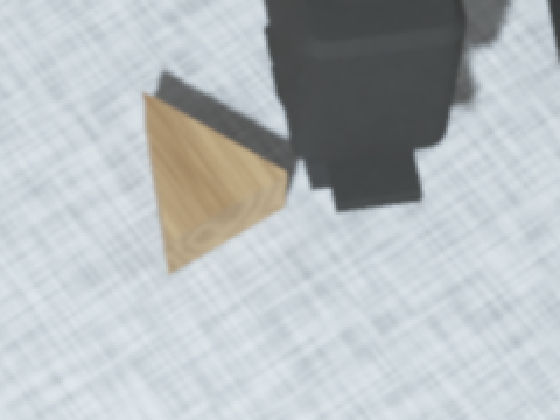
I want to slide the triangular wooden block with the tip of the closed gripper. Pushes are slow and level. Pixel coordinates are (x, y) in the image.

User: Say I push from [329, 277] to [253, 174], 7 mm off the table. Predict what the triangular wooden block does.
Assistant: It slides, and turns counterclockwise by about 40° (seen from above).
